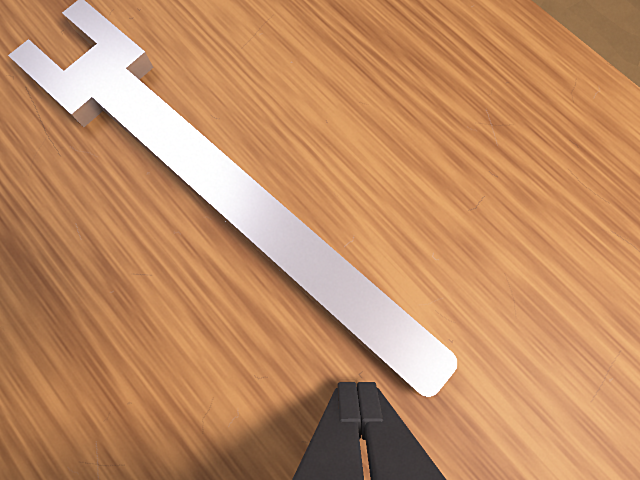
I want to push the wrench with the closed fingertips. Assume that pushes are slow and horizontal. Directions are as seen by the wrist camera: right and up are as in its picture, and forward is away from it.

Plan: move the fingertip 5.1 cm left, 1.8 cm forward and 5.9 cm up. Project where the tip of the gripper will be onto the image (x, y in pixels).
(209, 208)

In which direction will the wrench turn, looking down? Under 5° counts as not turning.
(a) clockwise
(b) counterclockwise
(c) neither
c
